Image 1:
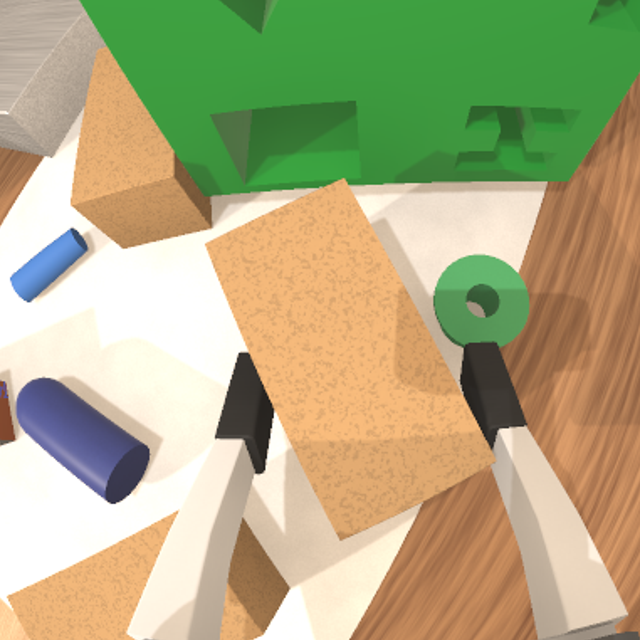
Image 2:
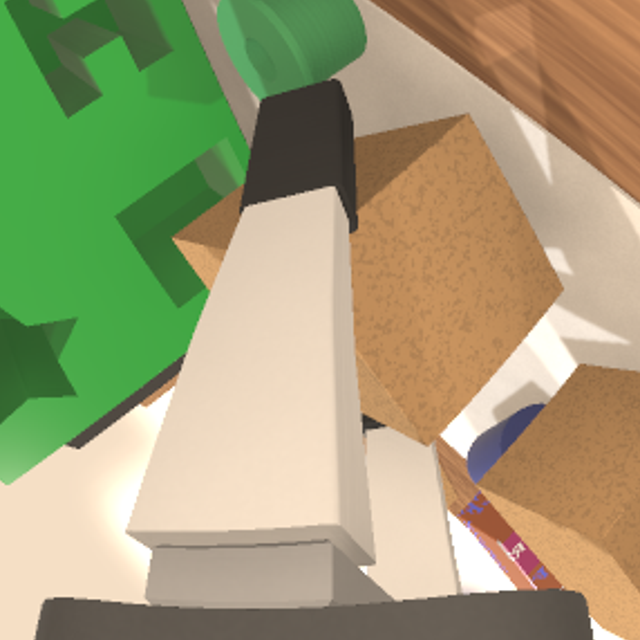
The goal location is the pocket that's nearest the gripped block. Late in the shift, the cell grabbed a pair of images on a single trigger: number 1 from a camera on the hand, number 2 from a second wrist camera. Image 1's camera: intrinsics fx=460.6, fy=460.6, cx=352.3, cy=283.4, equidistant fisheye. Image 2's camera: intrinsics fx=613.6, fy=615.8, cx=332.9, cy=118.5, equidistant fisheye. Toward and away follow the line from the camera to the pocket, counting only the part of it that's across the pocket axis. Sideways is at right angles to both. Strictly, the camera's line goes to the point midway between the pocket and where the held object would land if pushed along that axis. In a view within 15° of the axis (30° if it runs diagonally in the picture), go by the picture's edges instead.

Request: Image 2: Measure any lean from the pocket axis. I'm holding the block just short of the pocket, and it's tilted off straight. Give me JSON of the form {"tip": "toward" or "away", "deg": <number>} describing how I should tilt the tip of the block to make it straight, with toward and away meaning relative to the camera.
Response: {"tip": "toward", "deg": 22.7}

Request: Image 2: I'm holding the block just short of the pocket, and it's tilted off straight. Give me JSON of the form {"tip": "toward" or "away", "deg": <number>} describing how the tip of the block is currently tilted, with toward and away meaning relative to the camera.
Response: {"tip": "away", "deg": 22.7}

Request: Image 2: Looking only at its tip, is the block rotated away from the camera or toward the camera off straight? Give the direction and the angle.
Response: Away from the camera, 22.7°

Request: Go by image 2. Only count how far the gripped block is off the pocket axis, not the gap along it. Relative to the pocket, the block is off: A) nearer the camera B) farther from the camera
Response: B

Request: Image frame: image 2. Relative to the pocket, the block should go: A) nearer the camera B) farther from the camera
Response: A

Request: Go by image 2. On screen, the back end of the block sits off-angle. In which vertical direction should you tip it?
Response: Down

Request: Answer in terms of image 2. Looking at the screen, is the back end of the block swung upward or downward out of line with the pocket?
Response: upward

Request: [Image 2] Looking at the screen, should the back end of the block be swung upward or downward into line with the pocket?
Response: downward

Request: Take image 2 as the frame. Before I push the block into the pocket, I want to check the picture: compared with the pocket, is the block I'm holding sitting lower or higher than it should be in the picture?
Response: higher

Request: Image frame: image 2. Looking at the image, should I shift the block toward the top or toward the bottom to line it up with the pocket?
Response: Shift it toward the bottom of the image.

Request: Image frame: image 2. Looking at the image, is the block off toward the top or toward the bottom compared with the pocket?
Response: It's off toward the top of the image.
